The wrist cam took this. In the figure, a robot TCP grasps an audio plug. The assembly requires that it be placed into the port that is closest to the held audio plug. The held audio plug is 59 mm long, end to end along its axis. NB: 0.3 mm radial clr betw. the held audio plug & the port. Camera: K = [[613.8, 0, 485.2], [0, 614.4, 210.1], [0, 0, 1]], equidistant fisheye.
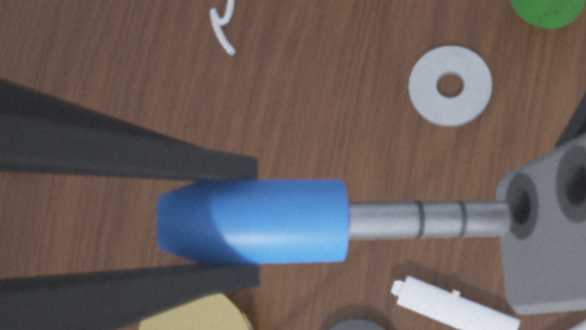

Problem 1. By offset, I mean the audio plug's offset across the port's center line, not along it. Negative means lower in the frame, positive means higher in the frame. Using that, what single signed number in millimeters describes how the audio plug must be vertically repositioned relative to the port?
+2 mm

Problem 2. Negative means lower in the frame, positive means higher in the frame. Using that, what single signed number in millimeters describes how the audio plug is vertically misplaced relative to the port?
-2 mm

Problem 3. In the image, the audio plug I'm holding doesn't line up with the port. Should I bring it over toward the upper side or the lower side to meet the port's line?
upper

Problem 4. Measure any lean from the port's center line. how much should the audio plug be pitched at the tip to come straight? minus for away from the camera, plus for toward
-2.1°

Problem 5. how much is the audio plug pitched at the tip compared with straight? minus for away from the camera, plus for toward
+2.1°
